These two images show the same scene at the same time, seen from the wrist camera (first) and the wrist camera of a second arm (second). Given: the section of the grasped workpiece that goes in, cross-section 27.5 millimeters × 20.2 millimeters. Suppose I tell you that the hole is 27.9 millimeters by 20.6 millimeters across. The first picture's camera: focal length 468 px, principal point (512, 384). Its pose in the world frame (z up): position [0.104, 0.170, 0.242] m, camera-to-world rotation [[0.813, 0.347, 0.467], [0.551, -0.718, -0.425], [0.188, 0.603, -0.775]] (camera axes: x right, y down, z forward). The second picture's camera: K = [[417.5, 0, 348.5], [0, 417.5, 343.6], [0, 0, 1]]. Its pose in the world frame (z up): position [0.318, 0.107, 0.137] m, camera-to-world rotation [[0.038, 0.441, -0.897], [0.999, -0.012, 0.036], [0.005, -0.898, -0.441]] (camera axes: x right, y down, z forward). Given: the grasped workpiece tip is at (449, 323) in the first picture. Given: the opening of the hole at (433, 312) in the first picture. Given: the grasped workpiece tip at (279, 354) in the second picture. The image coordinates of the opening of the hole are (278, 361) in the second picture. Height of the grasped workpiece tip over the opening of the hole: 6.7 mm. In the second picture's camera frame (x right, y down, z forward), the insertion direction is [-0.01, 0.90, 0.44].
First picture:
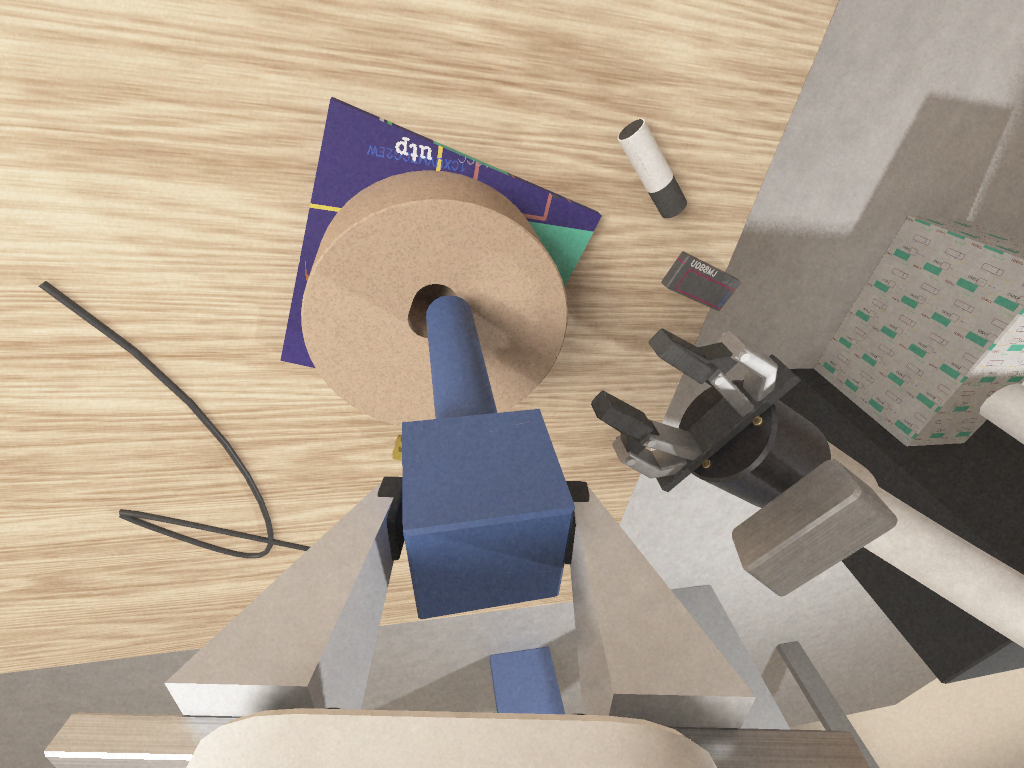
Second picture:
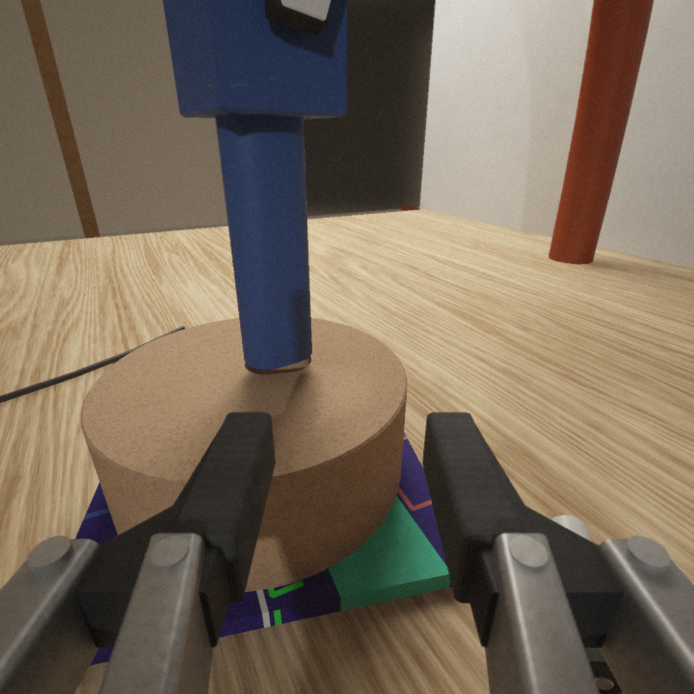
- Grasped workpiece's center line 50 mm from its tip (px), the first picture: (461, 393)
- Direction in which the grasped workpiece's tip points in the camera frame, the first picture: [-0.19, -0.60, 0.78]
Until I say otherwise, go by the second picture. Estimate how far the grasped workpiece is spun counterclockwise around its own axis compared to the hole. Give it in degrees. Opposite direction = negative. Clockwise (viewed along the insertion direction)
+22
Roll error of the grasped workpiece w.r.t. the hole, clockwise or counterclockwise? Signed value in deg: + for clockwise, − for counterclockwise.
-22
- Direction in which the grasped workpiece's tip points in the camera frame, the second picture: [-0.01, 0.90, 0.44]
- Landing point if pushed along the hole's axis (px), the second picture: (280, 369)
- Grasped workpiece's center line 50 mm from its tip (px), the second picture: (269, 226)
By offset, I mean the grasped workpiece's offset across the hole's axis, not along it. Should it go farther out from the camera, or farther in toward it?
Farther out from the camera, 7 mm.
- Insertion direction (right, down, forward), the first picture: [-0.19, -0.60, 0.78]
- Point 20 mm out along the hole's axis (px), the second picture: (274, 317)
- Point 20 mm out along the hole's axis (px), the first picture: (436, 335)
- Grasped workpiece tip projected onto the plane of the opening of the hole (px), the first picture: (448, 316)
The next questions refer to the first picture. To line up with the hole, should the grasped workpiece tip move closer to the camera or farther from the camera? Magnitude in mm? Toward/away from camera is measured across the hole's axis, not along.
Closer, 3 mm
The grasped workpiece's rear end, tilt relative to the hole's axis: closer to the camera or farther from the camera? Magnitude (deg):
0°
